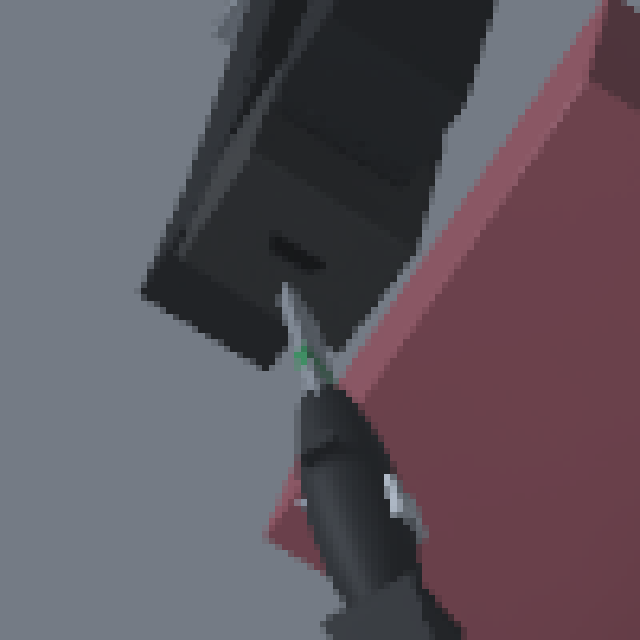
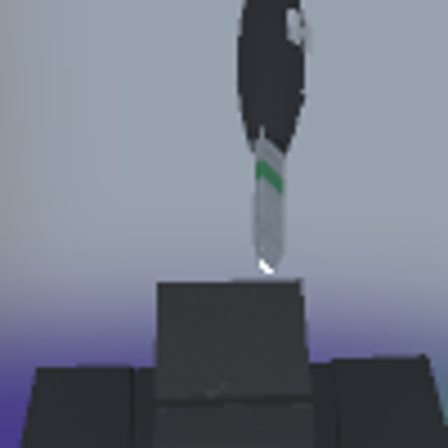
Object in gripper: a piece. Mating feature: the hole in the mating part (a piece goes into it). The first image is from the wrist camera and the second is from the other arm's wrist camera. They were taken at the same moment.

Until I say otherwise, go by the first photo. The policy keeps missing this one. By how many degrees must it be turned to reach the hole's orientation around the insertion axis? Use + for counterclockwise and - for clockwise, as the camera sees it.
29°

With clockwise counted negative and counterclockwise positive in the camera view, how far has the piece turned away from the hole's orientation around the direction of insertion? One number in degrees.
-29°

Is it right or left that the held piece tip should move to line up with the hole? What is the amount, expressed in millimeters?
0.7 mm left

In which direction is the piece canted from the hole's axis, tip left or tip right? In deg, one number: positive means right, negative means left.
-23

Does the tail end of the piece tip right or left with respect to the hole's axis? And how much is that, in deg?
23° right

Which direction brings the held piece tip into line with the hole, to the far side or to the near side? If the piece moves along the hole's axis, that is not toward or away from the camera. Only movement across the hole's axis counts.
Far side

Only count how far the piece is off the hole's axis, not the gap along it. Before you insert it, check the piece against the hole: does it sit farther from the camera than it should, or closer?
Closer

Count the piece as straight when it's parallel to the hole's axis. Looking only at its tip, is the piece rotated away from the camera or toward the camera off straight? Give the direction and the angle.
Toward the camera, 2°

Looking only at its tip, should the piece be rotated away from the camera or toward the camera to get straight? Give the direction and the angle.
Away from the camera, 2°
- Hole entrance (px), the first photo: (294, 256)
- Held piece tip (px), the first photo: (290, 291)
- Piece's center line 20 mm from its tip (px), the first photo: (336, 440)
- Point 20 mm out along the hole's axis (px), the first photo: (255, 369)
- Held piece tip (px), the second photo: (265, 267)
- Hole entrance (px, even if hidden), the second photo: (231, 344)
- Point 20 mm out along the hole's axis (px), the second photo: (227, 223)
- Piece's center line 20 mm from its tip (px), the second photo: (269, 116)
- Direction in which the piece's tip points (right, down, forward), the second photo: [-0.05, 0.83, -0.56]
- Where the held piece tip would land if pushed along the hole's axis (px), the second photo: (270, 345)
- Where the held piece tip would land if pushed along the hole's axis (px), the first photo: (313, 224)

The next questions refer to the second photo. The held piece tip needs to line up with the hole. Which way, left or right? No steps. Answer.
Left

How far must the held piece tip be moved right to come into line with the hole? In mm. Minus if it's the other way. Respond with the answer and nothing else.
-4.1
